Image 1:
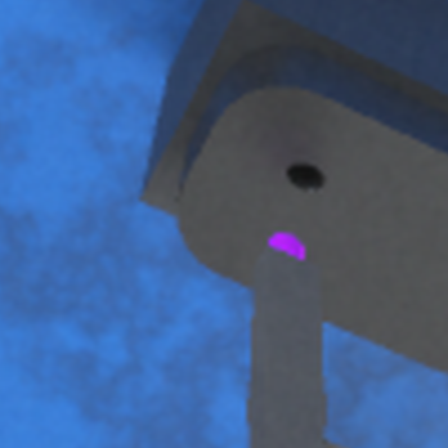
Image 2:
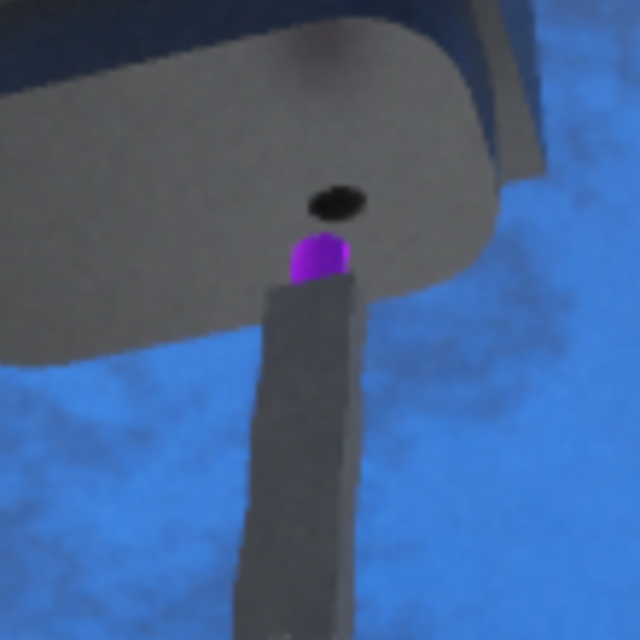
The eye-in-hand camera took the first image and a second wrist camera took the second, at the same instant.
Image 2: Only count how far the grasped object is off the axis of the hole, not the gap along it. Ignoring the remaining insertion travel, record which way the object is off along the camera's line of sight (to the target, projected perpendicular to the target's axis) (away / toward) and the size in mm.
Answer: Toward, 4.6 mm

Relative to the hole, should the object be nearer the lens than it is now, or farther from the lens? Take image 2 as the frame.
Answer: Farther

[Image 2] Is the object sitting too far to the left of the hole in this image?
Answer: Yes

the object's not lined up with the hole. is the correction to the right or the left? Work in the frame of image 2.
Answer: to the right
